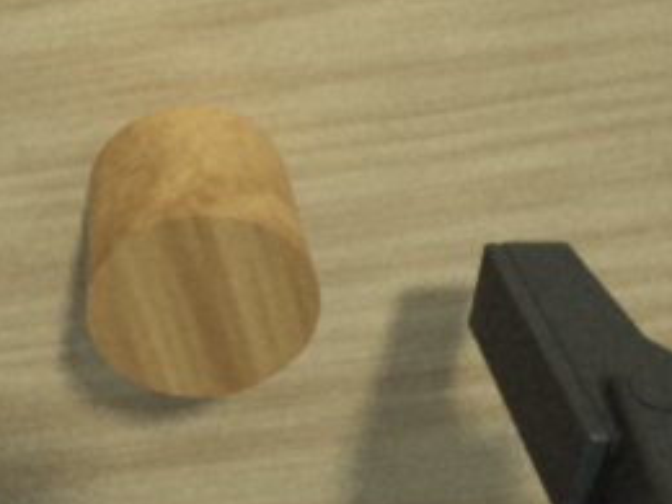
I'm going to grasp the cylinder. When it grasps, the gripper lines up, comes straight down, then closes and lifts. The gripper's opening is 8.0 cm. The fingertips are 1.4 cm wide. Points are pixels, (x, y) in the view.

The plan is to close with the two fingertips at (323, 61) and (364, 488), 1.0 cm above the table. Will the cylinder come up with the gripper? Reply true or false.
false
